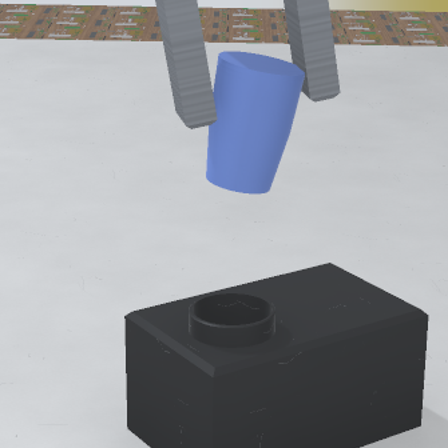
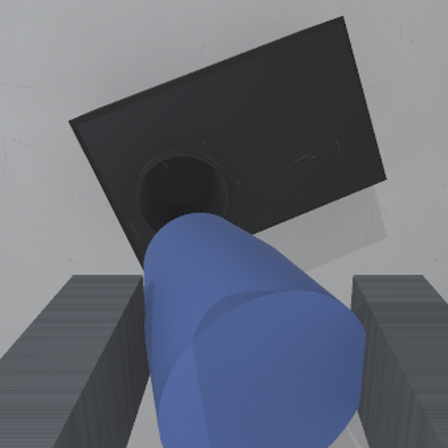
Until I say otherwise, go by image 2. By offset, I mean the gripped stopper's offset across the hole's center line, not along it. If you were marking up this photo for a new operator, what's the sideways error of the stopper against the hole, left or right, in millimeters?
Right, 1.3 mm

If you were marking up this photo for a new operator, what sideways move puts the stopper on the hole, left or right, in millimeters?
Left, 1.3 mm

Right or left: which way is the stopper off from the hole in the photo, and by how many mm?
Right, 1.3 mm

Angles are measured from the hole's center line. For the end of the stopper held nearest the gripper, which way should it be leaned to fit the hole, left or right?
left

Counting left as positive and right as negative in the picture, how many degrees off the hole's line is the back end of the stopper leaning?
-10.4°
